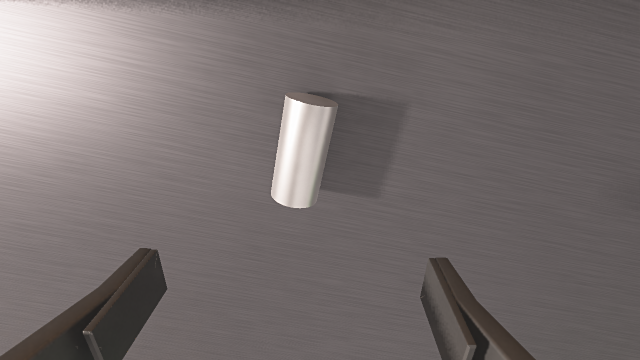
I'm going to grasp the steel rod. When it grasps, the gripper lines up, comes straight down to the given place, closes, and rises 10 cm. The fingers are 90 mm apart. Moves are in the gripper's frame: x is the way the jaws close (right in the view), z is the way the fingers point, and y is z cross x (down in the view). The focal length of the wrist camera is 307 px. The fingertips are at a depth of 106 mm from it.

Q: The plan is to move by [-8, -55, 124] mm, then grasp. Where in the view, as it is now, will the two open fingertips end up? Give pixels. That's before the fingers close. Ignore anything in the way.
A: [228, 67] and [369, 70]

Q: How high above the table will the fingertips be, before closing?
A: 7 mm

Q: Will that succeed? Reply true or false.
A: false

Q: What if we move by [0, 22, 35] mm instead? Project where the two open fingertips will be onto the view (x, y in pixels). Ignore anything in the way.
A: [208, 254] and [395, 260]

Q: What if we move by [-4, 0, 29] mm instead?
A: [187, 223] and [395, 229]

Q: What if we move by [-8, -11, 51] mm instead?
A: [193, 179] and [379, 184]
